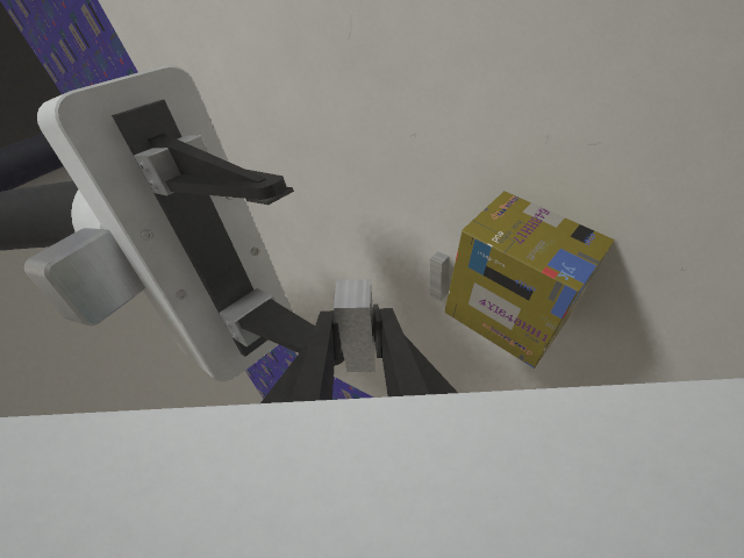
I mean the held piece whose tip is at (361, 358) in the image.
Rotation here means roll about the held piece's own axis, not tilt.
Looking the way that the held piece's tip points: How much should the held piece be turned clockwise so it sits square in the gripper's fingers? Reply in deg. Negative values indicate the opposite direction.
-5
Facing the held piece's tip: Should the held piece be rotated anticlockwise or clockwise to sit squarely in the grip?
clockwise
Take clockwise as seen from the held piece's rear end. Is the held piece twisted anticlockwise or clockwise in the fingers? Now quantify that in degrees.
clockwise, 5°
